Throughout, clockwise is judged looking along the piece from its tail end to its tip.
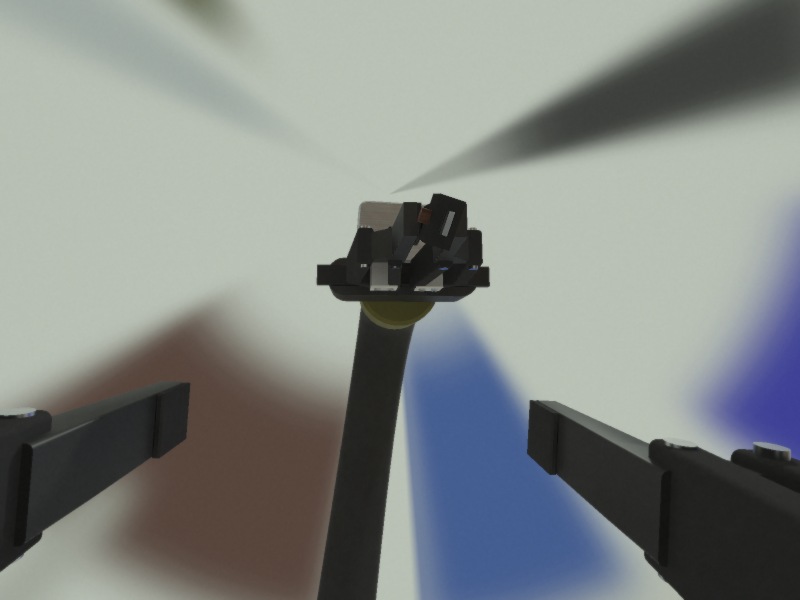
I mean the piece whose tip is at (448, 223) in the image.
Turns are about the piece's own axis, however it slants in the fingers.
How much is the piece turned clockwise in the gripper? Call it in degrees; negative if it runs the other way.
-16
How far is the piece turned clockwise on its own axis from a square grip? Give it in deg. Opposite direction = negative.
-16
